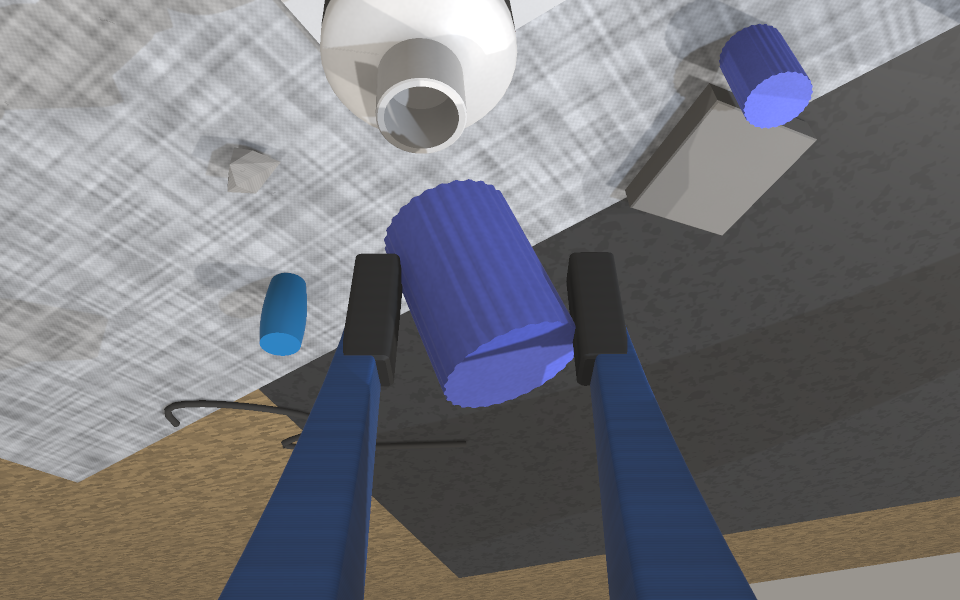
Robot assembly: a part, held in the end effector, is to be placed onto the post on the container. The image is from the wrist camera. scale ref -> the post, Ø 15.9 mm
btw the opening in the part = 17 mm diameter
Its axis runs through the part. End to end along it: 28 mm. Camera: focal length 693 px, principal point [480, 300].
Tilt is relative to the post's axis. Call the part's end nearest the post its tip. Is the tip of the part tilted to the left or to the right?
The tip is tilted to the left.
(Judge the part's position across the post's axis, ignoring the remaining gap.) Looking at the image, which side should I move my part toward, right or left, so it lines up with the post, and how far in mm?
Left, 3.5 mm
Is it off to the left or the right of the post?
right
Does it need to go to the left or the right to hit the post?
left
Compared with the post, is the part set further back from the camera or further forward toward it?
Further back
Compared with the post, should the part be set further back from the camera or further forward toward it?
Further forward
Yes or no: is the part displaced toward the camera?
No
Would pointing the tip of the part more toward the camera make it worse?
Yes
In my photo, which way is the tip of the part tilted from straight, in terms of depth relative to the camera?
Toward the camera
